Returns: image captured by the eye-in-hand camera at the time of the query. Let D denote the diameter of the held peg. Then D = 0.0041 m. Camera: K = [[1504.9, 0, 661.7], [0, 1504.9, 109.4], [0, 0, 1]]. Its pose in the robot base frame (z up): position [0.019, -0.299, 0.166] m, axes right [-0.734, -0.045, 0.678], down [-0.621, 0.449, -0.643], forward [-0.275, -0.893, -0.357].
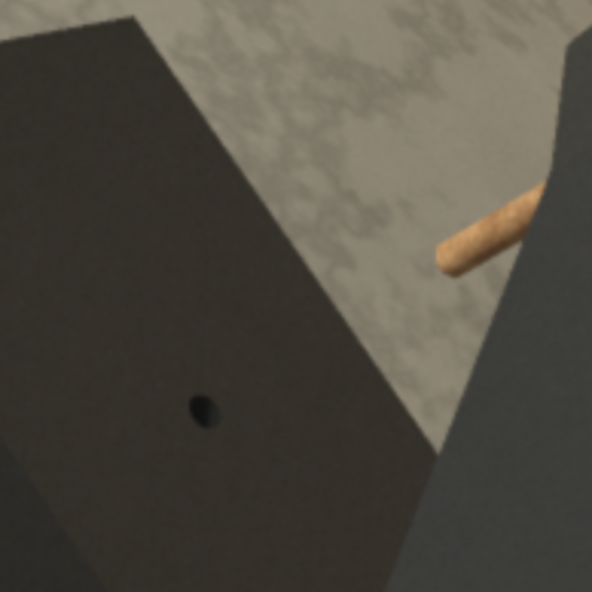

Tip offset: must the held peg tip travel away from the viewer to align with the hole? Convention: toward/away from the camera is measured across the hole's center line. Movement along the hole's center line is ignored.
yes
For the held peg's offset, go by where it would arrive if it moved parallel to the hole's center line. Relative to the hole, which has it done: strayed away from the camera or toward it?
toward
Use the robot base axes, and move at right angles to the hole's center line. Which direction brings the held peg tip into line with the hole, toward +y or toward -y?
-y
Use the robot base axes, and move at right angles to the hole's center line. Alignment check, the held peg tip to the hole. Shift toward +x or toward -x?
+x
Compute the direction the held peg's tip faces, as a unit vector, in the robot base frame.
[0.16, -0.15, -0.98]
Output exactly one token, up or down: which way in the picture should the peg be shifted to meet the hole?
up
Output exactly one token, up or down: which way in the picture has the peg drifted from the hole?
down
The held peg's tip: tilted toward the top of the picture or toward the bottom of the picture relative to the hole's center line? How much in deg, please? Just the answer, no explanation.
up, 5.0 degrees
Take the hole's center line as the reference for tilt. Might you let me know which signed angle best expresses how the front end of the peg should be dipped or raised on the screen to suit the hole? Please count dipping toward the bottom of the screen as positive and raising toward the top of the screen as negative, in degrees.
+5.0°
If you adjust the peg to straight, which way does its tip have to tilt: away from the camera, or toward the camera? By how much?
Toward the camera, 4.6 degrees
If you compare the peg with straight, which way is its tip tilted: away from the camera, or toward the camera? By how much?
Away from the camera, 4.6 degrees
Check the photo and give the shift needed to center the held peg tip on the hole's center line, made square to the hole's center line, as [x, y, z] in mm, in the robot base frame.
[1.0, -5.8, 0.4]
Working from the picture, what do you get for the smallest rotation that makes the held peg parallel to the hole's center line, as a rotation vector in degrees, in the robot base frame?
[6, 3, 0]
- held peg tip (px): (446, 263)
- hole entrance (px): (204, 411)
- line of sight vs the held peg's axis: 54.3 degrees
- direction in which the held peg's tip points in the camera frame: [-0.77, 0.46, 0.43]
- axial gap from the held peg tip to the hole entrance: 42.8 mm
